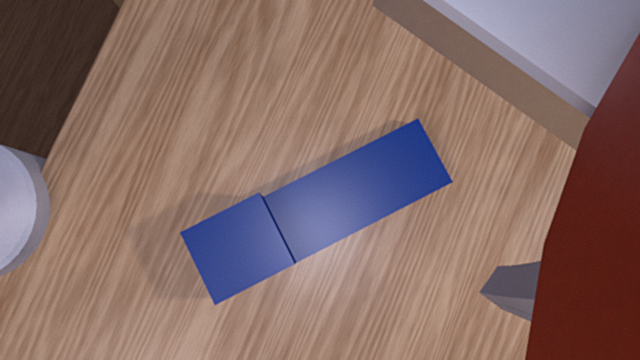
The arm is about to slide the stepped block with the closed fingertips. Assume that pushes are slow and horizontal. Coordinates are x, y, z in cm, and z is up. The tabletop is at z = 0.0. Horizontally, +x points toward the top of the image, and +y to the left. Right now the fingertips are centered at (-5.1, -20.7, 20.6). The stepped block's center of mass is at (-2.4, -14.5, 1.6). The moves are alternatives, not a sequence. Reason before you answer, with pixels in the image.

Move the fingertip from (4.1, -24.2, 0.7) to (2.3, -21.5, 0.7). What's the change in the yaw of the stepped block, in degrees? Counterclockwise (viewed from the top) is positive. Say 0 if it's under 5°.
Center of mass: (297, 220)
Path: (446, 122) to (406, 149)
The line of the push goes through the center of mass.
That leaves almost no lever to turn it.
Answer: 0

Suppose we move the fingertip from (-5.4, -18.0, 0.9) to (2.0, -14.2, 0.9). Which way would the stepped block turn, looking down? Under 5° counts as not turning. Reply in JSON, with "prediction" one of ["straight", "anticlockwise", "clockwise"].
Center of mass: (297, 220)
Path: (353, 269) to (294, 153)
Looking along the push, its line passes 1.8 cm right of the center of mass.
Pushing on the right turns it counterclockwise.
Answer: {"prediction": "anticlockwise"}

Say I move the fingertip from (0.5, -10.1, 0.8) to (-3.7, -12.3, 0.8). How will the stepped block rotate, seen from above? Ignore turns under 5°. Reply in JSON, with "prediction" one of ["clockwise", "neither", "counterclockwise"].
Center of mass: (297, 220)
Path: (230, 175) to (262, 241)
Looking along the push, its line passes 2.5 cm right of the center of mass.
Pushing on the right turns it counterclockwise.
Answer: {"prediction": "counterclockwise"}

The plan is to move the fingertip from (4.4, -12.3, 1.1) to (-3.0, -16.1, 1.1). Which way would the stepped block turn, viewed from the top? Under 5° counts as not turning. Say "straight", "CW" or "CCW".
Center of mass: (297, 220)
Path: (264, 115) to (322, 231)
Looking along the push, its line passes 1.1 cm left of the center of mass.
Pushing on the left turns it clockwise.
Answer: CW

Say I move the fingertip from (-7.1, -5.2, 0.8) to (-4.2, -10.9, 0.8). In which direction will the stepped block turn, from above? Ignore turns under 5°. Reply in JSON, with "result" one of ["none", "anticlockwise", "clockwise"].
Center of mass: (297, 220)
Path: (150, 296) to (241, 249)
The line of the push goes through the center of mass.
That leaves almost no lever to turn it.
Answer: {"result": "none"}

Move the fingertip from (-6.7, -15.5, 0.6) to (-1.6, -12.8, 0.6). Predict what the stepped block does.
Center of mass: (297, 220)
Path: (312, 290) to (272, 209)
Looking along the push, its line passes 1.1 cm left of the center of mass.
Pushing on the left turns it clockwise.
Answer: It slides, and turns clockwise by about 25° (seen from above).

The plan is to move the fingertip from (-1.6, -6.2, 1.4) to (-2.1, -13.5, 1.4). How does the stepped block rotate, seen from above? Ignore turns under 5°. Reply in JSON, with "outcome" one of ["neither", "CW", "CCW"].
Center of mass: (297, 220)
Path: (166, 208) to (281, 216)
Looking along the push, its line passes 0.2 cm left of the center of mass.
The fingertip meets that side 59° from head-on, so it slides along it, and the force ends up right of the center of mass.
That turns it counterclockwise.
Answer: {"outcome": "CCW"}

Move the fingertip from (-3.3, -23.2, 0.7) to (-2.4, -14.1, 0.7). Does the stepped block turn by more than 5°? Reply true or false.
Center of mass: (297, 220)
Path: (433, 235) to (291, 220)
The line of the push goes through the center of mass.
The fingertip meets that side 57° from head-on, so it slides along it, and the force ends up right of the center of mass.
That turns it counterclockwise.
Answer: true
